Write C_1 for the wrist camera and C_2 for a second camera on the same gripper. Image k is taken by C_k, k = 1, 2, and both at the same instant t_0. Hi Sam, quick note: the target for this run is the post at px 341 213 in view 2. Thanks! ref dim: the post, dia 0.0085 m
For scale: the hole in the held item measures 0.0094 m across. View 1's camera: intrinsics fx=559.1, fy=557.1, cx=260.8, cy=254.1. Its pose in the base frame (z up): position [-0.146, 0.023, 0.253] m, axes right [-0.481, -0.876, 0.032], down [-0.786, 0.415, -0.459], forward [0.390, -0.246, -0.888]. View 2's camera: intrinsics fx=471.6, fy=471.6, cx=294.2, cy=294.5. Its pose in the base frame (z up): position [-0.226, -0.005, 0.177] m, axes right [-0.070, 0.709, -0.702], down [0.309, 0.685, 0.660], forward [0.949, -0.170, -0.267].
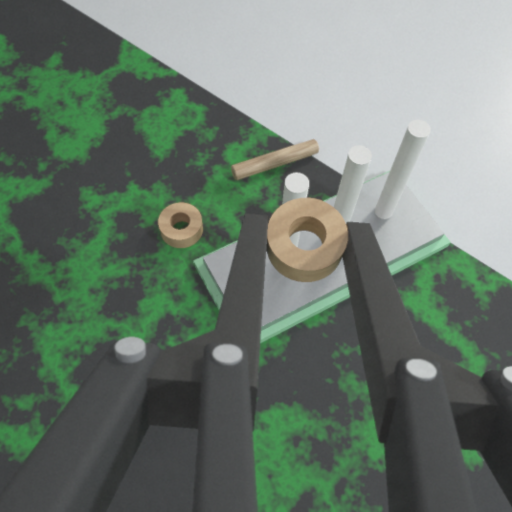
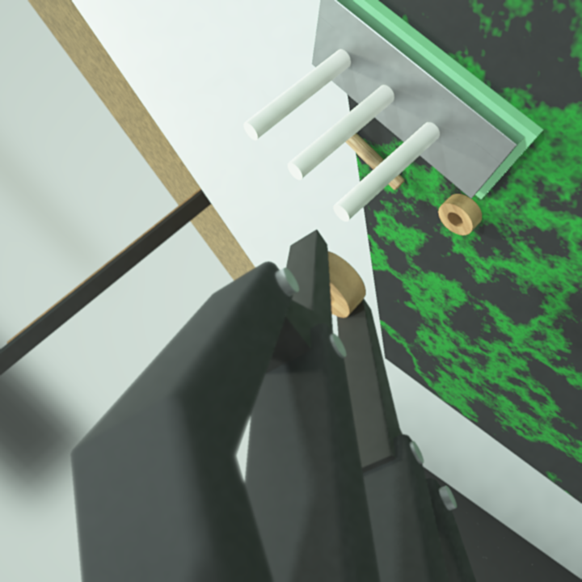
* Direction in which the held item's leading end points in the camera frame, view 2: [0.66, -0.67, 0.32]
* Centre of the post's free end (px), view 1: [297, 182]
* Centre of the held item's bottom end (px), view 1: [304, 246]
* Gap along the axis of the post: 34.4 mm
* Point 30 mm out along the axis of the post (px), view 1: [305, 126]
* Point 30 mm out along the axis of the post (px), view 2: [289, 260]
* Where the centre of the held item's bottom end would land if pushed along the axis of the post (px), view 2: [412, 205]

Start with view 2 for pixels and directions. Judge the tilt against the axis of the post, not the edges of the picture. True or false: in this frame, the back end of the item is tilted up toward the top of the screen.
False
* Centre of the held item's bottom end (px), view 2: [340, 274]
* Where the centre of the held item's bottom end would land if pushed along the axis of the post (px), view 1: [293, 298]

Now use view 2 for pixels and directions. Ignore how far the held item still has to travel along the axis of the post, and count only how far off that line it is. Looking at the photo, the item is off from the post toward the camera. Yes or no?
Yes

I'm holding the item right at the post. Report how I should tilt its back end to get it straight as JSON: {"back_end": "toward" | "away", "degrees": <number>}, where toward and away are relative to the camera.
{"back_end": "away", "degrees": 3}

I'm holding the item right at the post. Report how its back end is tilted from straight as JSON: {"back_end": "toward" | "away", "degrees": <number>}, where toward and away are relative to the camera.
{"back_end": "toward", "degrees": 3}
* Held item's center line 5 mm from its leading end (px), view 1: [306, 238]
